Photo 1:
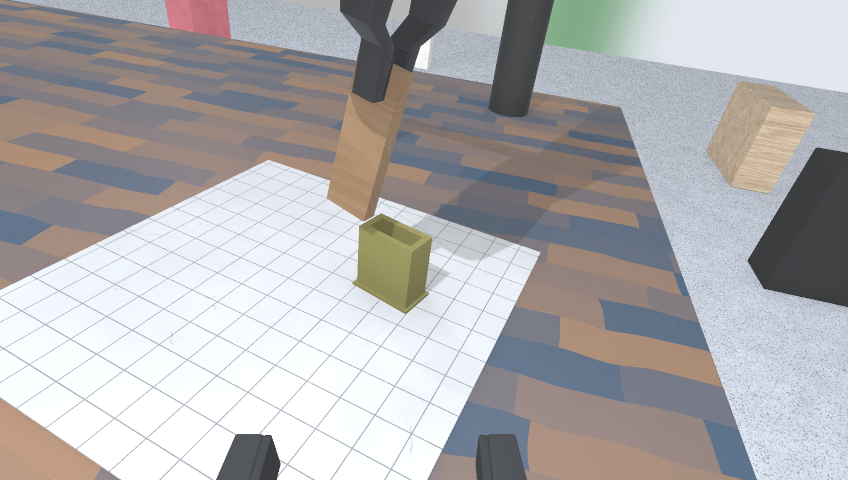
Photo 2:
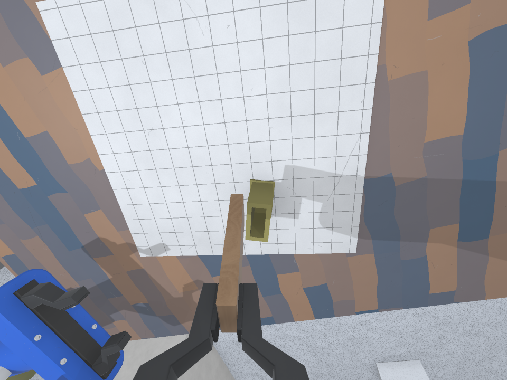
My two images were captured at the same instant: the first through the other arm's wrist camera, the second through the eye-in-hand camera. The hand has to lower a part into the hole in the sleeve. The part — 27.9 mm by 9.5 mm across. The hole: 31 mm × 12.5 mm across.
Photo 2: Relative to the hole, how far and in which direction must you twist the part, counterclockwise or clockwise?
Twist it 3° clockwise.

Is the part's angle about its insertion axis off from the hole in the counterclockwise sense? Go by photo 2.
Yes.

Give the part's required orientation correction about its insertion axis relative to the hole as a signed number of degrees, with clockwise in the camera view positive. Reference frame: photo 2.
3°

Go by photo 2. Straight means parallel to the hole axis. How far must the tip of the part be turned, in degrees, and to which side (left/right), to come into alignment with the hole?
7 degrees, right

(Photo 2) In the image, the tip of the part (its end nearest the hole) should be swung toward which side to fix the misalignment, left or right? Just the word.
right

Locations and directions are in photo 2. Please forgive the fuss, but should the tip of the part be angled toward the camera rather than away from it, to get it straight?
No

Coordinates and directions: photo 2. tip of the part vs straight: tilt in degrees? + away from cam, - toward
-8°

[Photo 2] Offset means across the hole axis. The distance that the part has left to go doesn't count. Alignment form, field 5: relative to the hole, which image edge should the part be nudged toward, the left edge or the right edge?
Right edge

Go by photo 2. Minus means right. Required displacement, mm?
-19.0 mm

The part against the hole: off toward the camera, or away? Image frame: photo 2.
toward the camera

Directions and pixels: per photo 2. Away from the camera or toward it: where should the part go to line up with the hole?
Away from it

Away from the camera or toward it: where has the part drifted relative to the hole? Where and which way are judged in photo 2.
Toward it
